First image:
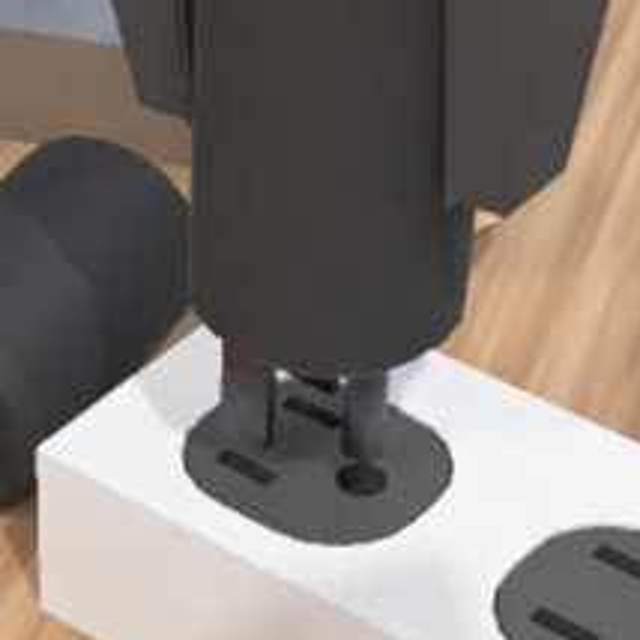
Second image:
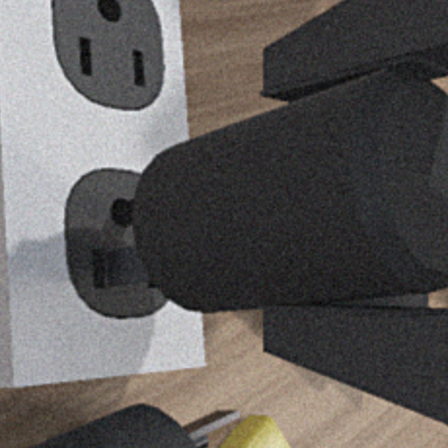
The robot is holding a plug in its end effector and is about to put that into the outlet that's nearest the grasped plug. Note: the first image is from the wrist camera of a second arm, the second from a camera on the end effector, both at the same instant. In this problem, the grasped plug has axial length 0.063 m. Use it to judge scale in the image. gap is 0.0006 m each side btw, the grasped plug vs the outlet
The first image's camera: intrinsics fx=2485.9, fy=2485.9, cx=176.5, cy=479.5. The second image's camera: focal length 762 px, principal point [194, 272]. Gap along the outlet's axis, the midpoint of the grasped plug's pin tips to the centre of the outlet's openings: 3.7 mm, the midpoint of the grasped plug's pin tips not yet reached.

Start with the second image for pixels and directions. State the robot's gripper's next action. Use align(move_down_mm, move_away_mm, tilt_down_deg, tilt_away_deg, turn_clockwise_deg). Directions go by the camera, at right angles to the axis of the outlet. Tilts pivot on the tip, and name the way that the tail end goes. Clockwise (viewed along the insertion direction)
align(-0.3, 0.3, 0, 0, 0)
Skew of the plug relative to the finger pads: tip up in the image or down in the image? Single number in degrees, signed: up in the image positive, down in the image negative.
-6
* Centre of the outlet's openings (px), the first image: [317, 458]
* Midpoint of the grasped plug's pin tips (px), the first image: [317, 429]
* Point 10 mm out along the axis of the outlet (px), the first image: [322, 386]
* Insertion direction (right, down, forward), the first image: [-0.02, 0.77, 0.64]
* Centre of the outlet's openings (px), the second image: [124, 243]
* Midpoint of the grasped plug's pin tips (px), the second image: [135, 242]
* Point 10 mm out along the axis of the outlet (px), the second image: [157, 235]
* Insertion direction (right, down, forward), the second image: [-0.66, 0.11, 0.74]
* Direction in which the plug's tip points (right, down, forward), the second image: [-0.66, 0.10, 0.75]
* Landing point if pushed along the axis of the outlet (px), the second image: [124, 245]
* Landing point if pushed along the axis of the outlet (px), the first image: [315, 455]
